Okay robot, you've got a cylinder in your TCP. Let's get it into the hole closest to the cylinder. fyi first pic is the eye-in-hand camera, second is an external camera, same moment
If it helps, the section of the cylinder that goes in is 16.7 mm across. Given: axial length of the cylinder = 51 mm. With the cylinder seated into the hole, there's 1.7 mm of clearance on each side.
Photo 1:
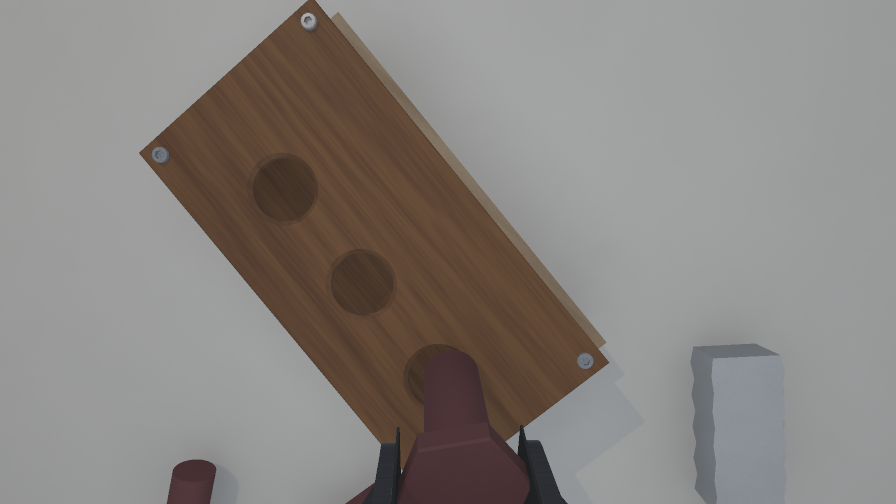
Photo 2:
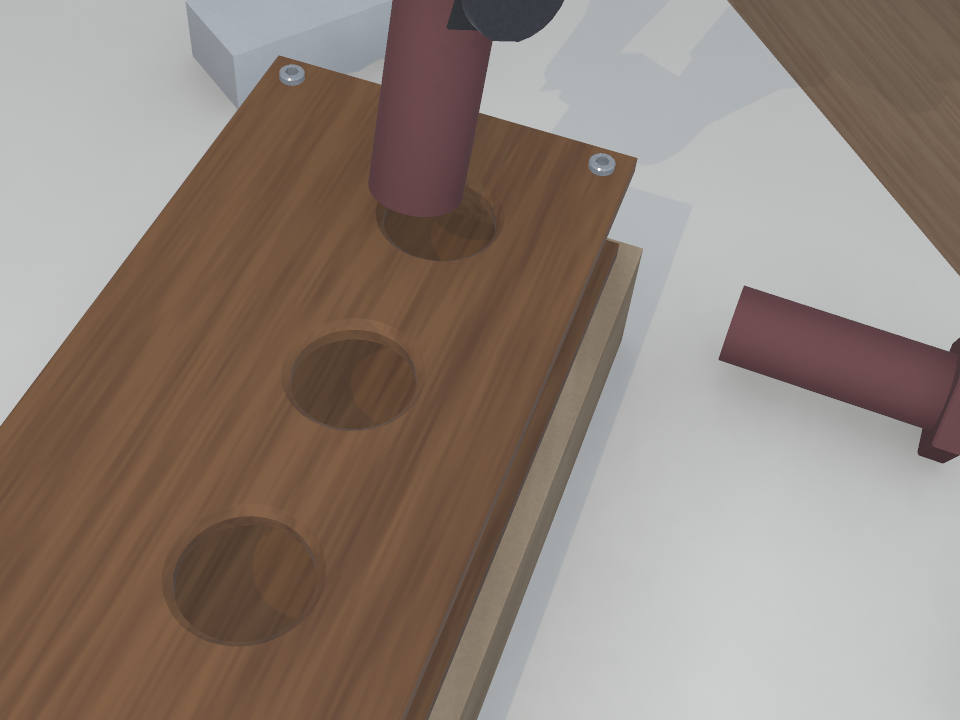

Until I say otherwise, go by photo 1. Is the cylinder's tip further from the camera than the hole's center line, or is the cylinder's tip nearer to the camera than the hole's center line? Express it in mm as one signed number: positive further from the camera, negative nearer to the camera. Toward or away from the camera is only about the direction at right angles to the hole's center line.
-3.4
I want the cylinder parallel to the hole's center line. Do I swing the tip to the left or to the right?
right
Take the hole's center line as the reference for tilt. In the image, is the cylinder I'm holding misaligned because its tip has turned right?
No
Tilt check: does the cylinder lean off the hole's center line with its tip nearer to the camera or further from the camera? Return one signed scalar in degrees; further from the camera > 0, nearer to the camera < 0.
-9
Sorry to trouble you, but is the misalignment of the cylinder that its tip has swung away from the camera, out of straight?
No
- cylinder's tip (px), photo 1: (451, 374)
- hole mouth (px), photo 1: (438, 379)
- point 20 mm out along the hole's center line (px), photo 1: (433, 403)
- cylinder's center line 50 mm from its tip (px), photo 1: (463, 493)
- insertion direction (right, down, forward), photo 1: [0.05, -0.07, 1.00]
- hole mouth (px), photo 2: (440, 214)
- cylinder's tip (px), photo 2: (415, 189)
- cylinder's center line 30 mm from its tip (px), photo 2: (441, 33)
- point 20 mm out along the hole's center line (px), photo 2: (445, 127)
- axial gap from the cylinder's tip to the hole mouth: 3.8 mm
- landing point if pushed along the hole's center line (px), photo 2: (415, 204)
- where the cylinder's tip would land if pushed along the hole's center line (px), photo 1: (452, 370)
